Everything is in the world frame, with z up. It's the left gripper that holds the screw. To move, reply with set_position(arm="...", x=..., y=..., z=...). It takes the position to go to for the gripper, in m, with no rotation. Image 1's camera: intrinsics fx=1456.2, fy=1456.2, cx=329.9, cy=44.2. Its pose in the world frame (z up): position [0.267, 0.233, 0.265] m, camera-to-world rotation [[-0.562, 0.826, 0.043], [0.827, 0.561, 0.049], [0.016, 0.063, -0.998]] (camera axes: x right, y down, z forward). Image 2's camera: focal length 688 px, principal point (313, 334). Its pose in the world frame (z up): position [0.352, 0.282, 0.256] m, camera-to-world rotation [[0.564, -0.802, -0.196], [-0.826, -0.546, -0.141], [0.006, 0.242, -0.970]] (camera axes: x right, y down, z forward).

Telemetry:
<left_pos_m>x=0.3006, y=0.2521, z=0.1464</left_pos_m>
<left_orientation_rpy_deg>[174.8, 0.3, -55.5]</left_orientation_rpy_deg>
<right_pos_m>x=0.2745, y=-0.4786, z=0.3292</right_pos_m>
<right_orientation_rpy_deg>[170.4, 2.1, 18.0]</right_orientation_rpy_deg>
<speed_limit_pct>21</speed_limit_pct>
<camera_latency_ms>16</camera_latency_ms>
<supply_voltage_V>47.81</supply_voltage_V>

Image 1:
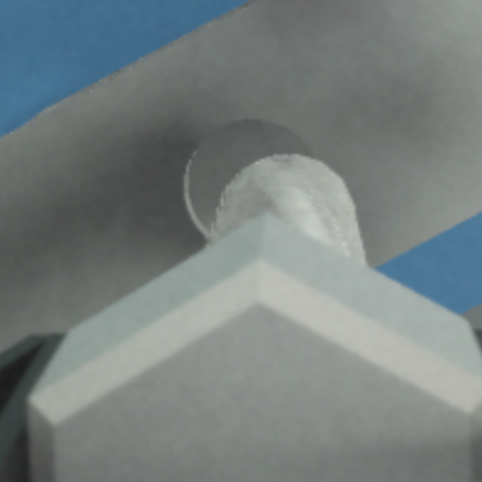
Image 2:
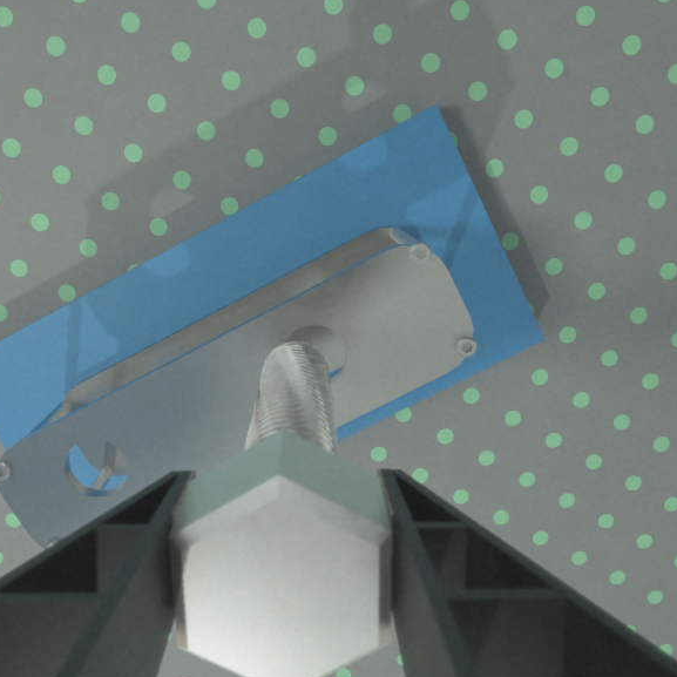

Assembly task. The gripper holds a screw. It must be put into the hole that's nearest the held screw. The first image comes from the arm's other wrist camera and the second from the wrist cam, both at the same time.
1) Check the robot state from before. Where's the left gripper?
x=0.3006, y=0.2521, z=0.1464

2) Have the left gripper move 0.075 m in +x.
set_position(arm="left", x=0.3756, y=0.2521, z=0.1464)

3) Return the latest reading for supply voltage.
47.81 V

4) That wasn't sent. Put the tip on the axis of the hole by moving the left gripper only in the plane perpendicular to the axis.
set_position(arm="left", x=0.3026, y=0.2468, z=0.1464)
